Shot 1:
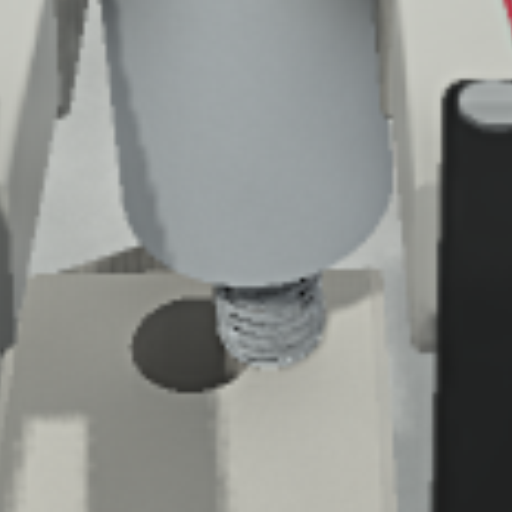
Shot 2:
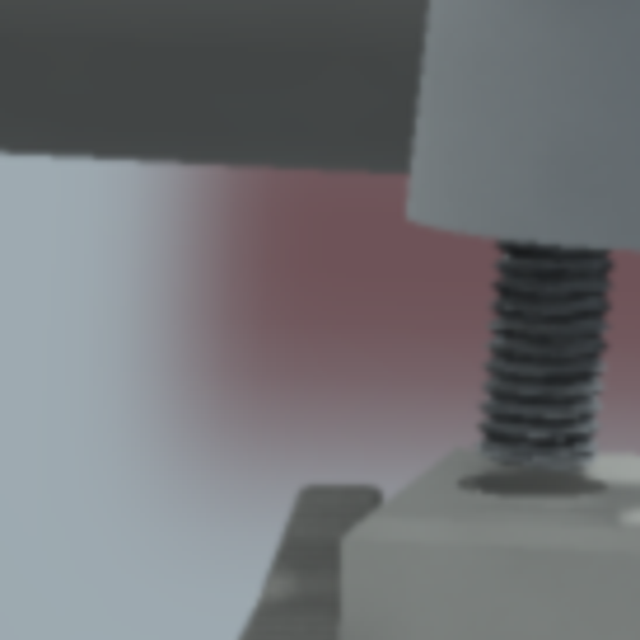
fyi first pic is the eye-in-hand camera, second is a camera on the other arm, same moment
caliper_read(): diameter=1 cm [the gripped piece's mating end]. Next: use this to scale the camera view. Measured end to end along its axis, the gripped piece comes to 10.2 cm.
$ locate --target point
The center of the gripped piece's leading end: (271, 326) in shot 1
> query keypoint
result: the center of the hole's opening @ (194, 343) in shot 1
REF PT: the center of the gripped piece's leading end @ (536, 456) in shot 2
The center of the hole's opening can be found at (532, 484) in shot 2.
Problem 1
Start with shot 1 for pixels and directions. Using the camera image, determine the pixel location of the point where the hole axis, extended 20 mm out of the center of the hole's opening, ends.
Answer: (183, 167)
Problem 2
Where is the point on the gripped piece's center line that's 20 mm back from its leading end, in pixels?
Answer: (255, 162)
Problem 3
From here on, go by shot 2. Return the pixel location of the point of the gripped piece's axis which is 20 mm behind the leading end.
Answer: (560, 204)
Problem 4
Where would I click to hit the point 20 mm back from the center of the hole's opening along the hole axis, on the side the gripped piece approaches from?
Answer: (539, 219)
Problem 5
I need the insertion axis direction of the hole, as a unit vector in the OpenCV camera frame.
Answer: [-0.03, 1.00, 0.03]
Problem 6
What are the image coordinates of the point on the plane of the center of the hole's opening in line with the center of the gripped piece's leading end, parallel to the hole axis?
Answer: (535, 469)
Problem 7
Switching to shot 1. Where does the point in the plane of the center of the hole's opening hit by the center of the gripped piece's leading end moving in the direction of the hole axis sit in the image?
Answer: (272, 334)
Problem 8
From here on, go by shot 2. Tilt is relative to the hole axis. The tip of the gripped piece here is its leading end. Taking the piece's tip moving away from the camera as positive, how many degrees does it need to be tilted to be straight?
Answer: -3°
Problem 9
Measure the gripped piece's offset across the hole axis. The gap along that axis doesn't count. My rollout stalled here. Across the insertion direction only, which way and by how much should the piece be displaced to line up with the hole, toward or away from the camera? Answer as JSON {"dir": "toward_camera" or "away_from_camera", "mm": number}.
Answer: {"dir": "toward_camera", "mm": 7.2}
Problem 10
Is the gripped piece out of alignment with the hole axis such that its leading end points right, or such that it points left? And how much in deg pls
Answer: 4 degrees left
